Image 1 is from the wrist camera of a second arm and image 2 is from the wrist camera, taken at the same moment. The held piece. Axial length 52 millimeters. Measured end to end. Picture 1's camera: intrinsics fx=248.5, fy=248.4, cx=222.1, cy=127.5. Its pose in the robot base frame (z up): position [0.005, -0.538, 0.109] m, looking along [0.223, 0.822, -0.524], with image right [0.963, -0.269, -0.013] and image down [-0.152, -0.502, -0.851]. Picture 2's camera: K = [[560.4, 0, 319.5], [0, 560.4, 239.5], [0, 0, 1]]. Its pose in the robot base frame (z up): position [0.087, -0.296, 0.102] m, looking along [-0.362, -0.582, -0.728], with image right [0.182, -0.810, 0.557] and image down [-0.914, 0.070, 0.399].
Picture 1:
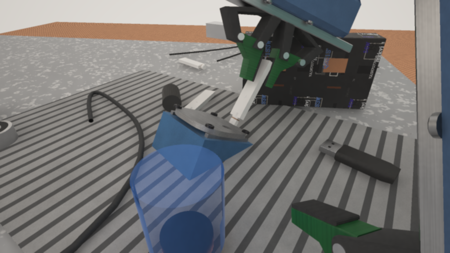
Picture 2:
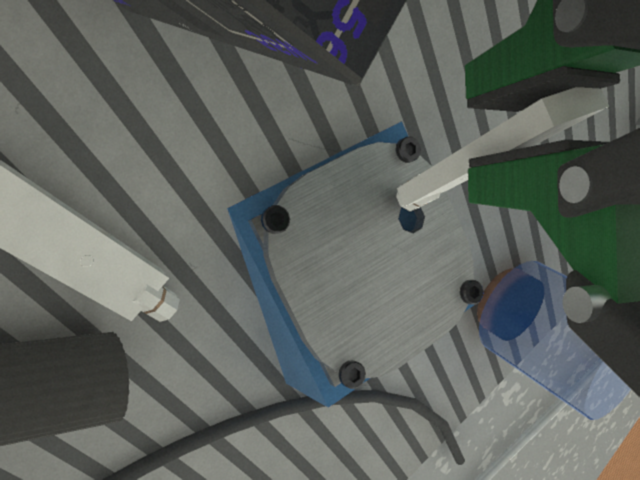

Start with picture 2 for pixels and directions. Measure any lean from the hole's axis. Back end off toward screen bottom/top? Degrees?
Toward screen top, 10°
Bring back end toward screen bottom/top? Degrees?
Toward screen bottom, 10°
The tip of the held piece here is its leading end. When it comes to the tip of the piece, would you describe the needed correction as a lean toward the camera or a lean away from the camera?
Toward
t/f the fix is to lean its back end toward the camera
false
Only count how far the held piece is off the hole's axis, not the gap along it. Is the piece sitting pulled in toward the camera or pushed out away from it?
Pulled in toward the camera, 2 mm.
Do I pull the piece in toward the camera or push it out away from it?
Push it out away from the camera, 2 mm.
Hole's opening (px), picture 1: (226, 127)
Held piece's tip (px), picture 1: (232, 124)
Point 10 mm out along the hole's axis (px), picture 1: (231, 114)
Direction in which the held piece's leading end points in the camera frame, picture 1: [-0.46, 0.88, 0.06]
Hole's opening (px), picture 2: (411, 217)
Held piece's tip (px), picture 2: (408, 197)
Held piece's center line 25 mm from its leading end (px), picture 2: (470, 162)
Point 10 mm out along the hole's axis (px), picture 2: (436, 214)
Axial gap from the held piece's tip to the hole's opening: 3 mm
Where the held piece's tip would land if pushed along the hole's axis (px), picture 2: (401, 198)
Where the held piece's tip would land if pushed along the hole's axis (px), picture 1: (231, 128)
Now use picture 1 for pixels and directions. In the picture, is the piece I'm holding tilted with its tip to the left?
Yes
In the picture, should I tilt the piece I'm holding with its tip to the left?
No
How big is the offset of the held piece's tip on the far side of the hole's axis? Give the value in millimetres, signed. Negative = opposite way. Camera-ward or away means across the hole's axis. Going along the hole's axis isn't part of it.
4
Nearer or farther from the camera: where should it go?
nearer
